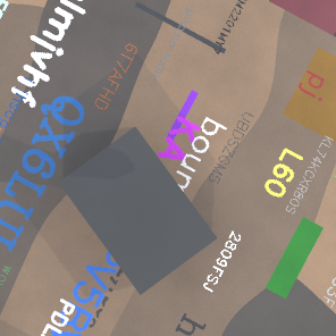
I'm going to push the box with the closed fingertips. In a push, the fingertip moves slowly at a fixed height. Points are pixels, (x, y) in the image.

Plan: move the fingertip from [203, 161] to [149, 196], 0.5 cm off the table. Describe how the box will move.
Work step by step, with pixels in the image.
In the image, it goes mostly left.
The center of mass is at [137, 207].
The push's line passes through the center of mass.
Pushing left, through the center of mass, slides it with almost no turn.
Answer: It slides along with almost no turn.
